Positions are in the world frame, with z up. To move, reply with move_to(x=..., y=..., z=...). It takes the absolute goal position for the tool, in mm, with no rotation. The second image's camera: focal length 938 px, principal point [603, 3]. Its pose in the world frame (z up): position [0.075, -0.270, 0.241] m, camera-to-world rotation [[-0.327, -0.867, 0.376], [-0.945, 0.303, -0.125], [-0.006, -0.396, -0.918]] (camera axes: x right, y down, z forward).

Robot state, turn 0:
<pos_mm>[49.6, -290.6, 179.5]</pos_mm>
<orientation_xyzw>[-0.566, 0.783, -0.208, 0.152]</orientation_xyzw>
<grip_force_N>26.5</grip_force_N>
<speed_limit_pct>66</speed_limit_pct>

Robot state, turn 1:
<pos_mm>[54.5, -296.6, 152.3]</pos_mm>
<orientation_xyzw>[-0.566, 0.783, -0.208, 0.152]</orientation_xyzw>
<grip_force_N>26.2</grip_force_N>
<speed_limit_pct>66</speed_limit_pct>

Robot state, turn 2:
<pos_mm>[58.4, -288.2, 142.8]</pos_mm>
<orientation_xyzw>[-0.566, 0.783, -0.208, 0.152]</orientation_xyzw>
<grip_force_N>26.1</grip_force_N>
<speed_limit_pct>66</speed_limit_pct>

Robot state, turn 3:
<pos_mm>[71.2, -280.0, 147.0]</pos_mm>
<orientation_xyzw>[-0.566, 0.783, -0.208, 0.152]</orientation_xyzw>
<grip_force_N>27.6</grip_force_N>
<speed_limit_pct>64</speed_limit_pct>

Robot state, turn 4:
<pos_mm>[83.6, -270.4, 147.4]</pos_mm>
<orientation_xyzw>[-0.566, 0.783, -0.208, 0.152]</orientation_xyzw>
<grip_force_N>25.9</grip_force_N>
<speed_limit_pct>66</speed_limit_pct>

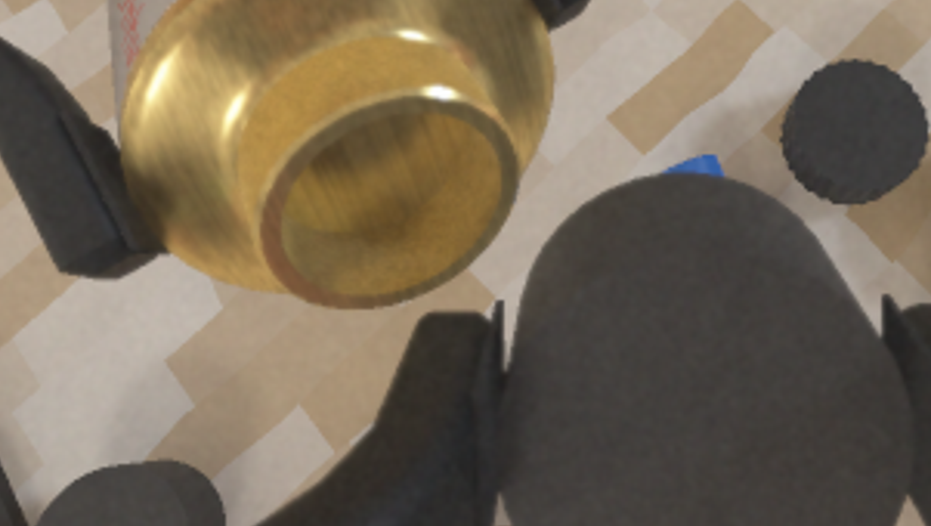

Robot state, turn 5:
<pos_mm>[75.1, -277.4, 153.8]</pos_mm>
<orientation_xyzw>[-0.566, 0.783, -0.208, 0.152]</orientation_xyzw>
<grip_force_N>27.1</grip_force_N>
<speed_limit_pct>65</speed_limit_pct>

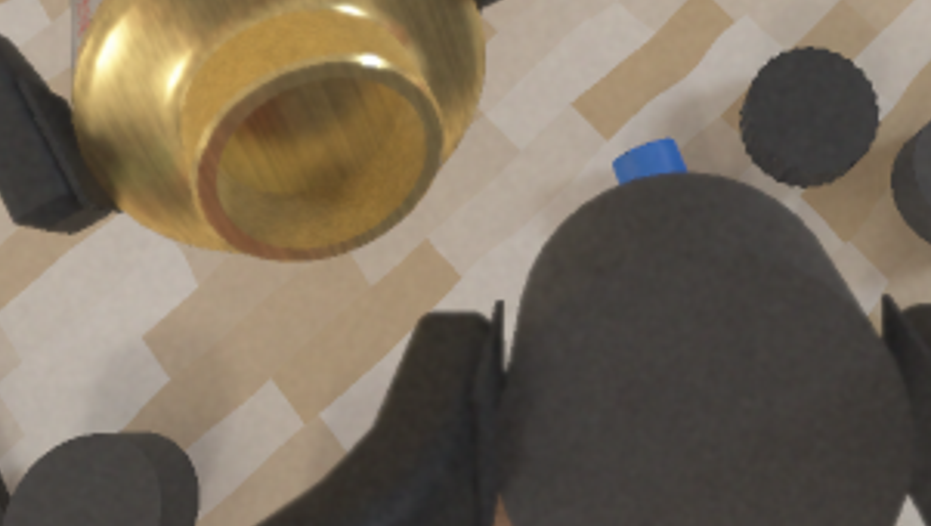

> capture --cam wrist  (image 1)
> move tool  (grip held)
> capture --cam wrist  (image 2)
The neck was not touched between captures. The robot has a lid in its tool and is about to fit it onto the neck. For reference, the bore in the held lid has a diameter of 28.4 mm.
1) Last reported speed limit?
65%

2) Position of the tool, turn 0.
[49.6, -290.6, 179.5]

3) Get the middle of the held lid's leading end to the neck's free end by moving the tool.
move_to(x=103.5, y=-247.3, z=152.4)
